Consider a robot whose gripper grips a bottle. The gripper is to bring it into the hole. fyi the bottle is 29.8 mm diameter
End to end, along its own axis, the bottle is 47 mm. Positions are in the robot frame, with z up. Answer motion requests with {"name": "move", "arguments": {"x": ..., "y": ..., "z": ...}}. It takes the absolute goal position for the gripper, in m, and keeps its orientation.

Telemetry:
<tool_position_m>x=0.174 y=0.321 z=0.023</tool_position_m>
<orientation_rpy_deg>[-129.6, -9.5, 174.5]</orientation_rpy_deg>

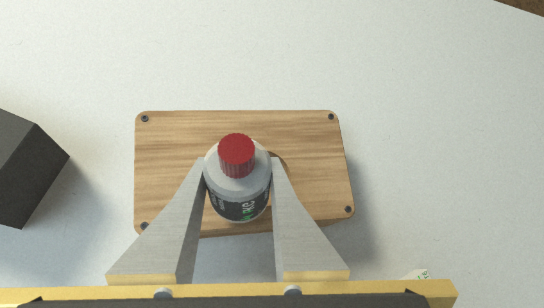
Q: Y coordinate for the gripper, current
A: 0.321
